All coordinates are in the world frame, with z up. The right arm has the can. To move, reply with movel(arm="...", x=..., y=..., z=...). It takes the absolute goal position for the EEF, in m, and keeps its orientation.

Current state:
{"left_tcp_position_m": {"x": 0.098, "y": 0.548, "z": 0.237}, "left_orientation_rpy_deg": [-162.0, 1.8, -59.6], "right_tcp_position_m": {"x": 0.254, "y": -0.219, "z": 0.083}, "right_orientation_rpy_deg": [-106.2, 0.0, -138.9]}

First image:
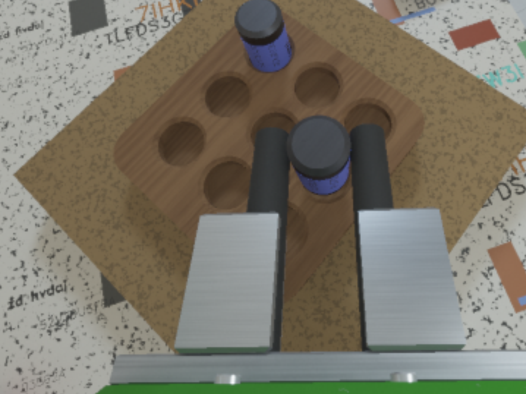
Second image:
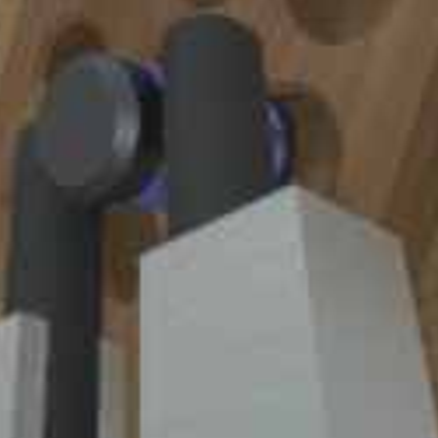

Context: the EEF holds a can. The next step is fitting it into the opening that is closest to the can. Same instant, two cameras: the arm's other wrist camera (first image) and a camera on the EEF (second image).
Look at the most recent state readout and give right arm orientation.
[-106.2, 0.0, -138.9]
